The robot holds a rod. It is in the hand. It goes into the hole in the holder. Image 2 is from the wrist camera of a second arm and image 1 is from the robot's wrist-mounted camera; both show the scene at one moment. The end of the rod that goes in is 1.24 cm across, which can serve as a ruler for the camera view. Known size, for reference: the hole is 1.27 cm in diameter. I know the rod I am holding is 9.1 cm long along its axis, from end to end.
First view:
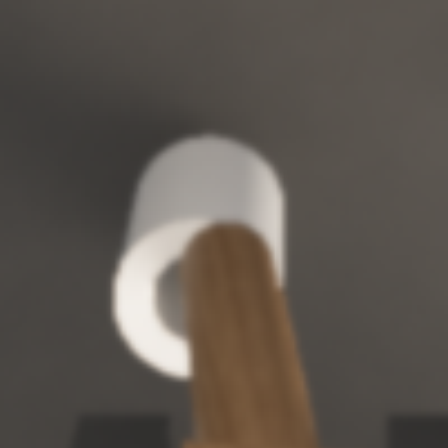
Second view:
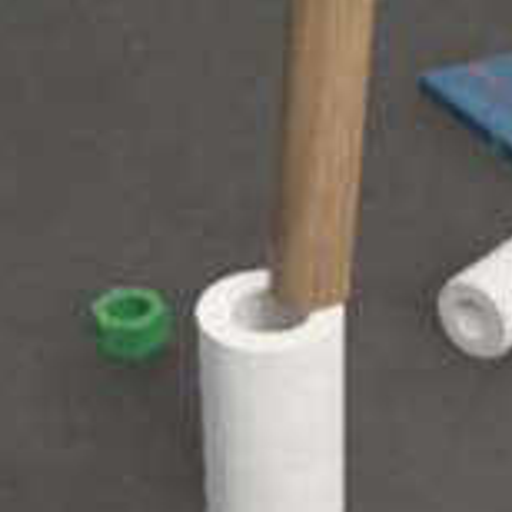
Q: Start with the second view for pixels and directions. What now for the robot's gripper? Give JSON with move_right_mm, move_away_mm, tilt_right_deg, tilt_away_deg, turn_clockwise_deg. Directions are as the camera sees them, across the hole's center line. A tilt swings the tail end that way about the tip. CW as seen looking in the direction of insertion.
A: {"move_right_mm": -5.8, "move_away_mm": -2.8, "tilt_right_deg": -4, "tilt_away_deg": 2, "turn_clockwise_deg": 0}
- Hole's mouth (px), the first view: [199, 300]
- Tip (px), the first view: [226, 266]
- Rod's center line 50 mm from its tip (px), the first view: [253, 423]
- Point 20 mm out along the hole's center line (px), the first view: [192, 356]
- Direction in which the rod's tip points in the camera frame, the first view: [-0.08, -0.39, 0.92]
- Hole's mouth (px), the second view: [270, 309]
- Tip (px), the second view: [307, 288]
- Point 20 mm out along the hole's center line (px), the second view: [267, 195]
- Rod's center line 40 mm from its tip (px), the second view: [324, 56]
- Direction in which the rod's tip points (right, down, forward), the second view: [-0.03, 0.87, 0.50]
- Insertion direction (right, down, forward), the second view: [0.03, 0.89, 0.46]
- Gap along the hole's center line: 1.9 mm
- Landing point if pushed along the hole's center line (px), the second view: [308, 298]
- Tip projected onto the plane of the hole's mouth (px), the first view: [227, 261]

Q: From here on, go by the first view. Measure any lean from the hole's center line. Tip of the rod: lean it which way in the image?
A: Right

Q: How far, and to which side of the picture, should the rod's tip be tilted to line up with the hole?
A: 5° to the right
